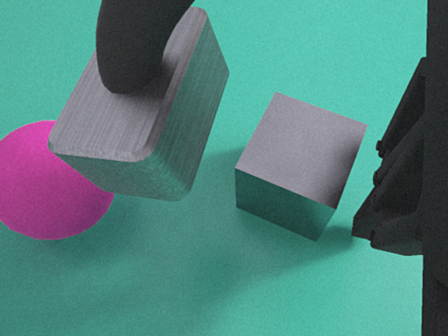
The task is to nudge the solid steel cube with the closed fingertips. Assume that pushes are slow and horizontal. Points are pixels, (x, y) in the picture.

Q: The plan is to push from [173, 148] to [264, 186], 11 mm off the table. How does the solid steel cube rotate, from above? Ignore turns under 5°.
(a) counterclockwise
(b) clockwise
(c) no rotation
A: a
